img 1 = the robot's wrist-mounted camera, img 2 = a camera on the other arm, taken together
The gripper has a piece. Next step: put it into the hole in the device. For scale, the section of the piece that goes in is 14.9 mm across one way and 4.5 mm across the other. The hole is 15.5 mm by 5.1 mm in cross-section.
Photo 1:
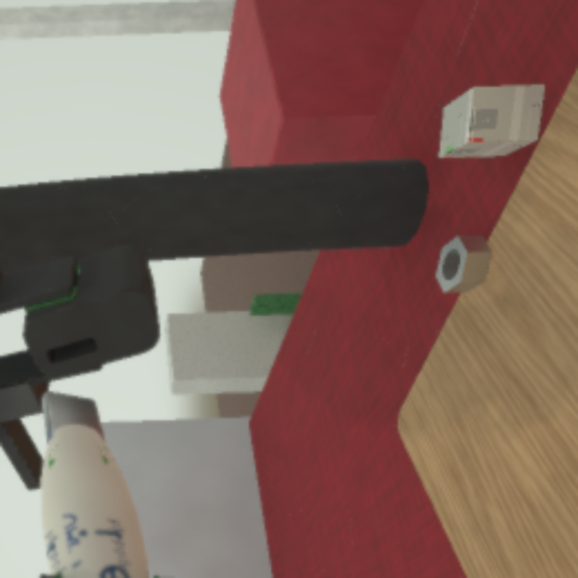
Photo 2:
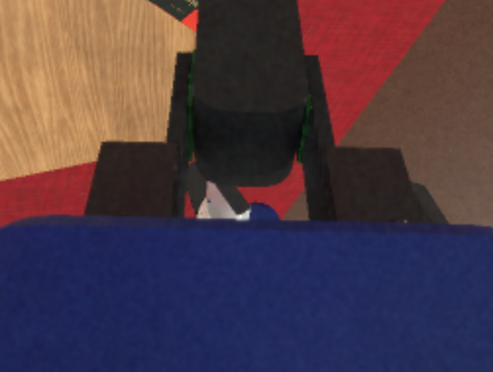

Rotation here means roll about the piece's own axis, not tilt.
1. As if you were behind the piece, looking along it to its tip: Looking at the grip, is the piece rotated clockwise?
Yes

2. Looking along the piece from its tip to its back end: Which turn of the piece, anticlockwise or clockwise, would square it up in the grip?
Clockwise

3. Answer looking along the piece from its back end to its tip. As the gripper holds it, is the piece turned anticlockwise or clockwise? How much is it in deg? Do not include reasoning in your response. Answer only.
Clockwise, 16 degrees

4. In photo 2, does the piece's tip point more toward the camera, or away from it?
Toward

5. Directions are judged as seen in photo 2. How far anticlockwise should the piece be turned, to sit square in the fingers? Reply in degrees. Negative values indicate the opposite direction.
-16
